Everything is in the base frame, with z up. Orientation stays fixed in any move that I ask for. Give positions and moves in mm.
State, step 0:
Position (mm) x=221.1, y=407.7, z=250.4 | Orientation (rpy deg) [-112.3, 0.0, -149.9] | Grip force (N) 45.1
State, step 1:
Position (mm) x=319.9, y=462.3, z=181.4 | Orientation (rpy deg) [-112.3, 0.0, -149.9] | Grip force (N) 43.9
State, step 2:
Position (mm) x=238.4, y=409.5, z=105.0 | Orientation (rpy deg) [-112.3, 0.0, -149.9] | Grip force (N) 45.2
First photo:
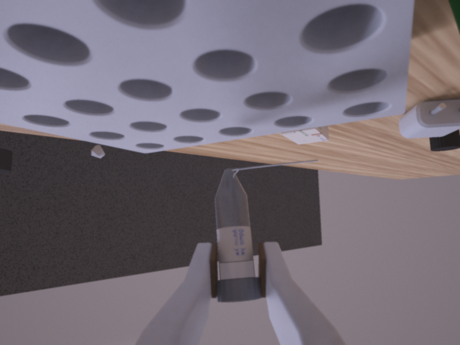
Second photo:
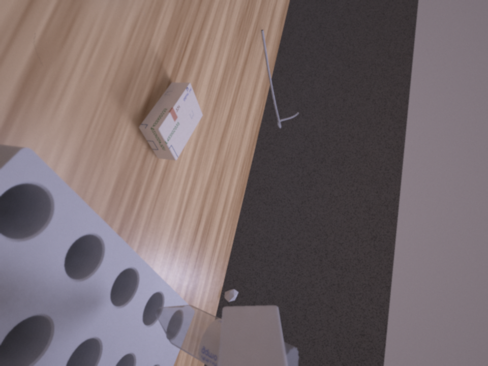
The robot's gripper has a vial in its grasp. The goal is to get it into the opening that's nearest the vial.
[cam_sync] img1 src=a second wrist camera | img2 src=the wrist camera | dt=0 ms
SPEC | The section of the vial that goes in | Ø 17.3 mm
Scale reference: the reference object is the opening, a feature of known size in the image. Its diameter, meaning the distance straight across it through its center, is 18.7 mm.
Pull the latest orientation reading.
[-112.3, 0.0, -149.9]
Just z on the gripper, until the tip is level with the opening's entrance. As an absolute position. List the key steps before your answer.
Now at x=238.4, y=409.5, z=105.0
Move by x=0.0, y=0.0, z=-22.3
x: 238.4 + 0.0 = 238.4
y: 409.5 + 0.0 = 409.5
z: 105.0 - 22.3 = 82.7
=> x=238.4, y=409.5, z=82.7
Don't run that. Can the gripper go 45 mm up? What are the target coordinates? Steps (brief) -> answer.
Now at x=238.4, y=409.5, z=105.0
Move by x=0.0, y=0.0, z=45.0
x: 238.4 + 0.0 = 238.4
y: 409.5 + 0.0 = 409.5
z: 105.0 + 45.0 = 150.0
=> x=238.4, y=409.5, z=150.0
